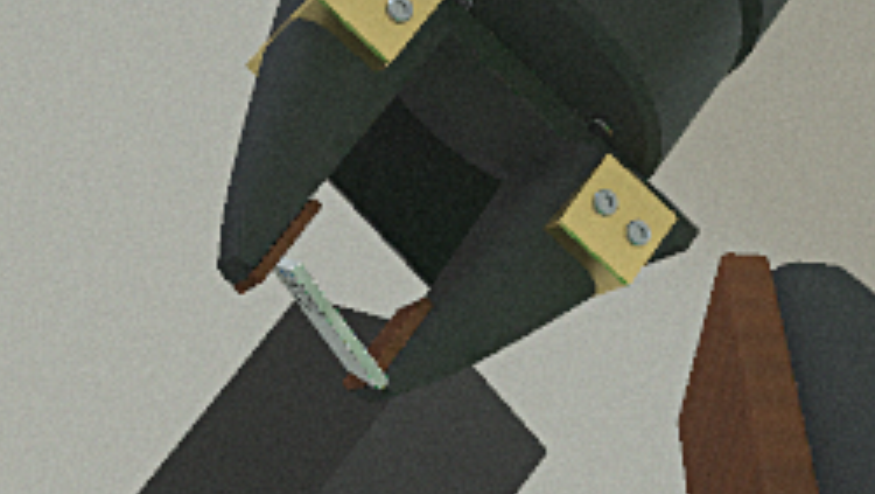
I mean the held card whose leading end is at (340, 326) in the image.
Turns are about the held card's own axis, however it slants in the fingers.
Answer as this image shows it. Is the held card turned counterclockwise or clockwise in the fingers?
clockwise
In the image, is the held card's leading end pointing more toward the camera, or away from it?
toward
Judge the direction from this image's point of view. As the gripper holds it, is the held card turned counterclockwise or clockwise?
clockwise
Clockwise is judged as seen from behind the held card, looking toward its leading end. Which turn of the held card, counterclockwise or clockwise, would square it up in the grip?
clockwise
